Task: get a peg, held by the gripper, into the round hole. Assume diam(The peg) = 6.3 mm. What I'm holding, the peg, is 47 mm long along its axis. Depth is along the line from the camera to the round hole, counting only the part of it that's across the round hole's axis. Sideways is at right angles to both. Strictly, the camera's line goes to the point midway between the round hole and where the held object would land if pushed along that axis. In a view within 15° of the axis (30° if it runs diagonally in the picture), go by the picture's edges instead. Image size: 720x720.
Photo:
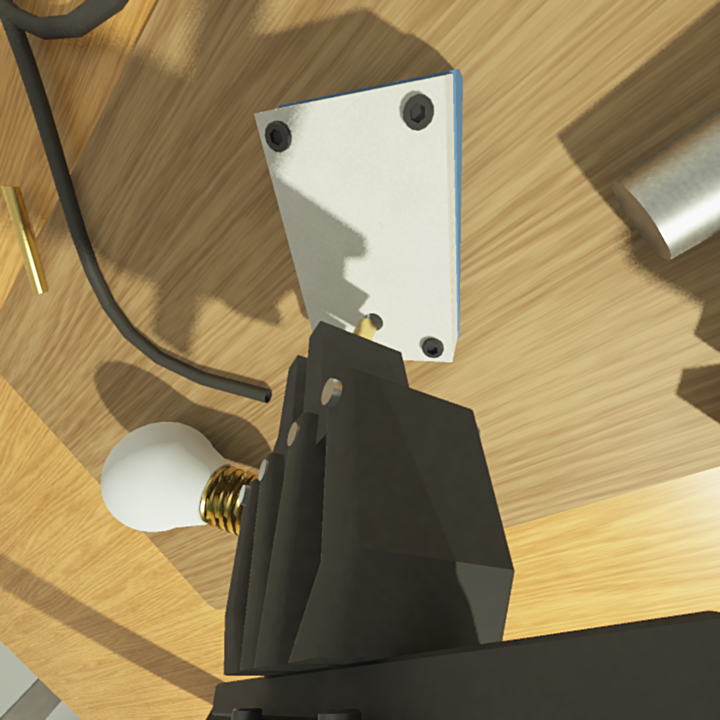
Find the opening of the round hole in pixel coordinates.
(373, 322)
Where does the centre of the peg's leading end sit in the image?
(366, 327)
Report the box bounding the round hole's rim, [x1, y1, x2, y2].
[363, 312, 383, 330]
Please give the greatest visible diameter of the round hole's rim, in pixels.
21
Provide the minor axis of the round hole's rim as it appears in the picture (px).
17
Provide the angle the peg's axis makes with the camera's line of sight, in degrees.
33
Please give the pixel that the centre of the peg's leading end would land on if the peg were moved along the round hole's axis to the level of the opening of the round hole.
(368, 325)
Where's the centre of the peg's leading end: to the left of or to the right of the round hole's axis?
left
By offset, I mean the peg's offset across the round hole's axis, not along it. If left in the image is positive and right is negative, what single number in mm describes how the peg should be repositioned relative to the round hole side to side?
-1 mm
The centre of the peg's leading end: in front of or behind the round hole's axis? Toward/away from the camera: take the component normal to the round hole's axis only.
behind
